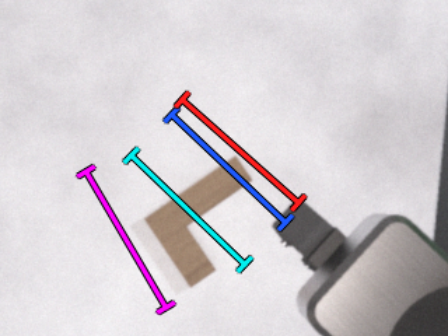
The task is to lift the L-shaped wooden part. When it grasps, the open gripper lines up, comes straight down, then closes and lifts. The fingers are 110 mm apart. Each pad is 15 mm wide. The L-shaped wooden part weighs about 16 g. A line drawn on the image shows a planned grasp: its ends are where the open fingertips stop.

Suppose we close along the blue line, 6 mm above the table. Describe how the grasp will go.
It's held firmly, and lifts cleanly.
